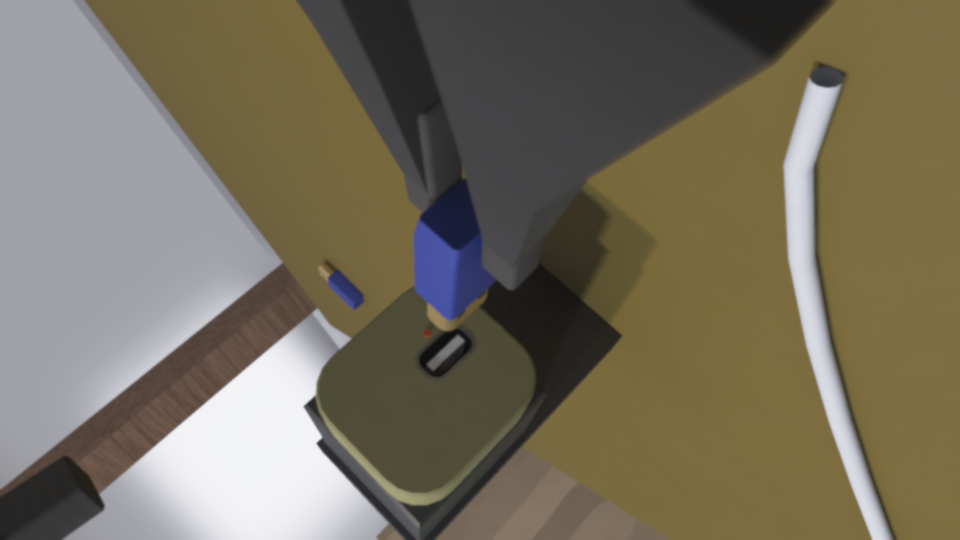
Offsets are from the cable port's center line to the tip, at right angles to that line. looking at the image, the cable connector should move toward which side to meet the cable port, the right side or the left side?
the left side

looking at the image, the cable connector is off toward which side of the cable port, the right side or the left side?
the right side

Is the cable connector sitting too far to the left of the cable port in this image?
No

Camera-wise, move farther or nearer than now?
Nearer

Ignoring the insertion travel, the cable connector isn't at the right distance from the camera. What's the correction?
Bring it closer to the camera.

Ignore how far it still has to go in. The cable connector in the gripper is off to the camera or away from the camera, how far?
Away from the camera, 2 mm.

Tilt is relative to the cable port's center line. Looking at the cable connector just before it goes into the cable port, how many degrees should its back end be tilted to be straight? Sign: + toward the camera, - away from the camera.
+2°

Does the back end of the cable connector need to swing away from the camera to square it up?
No
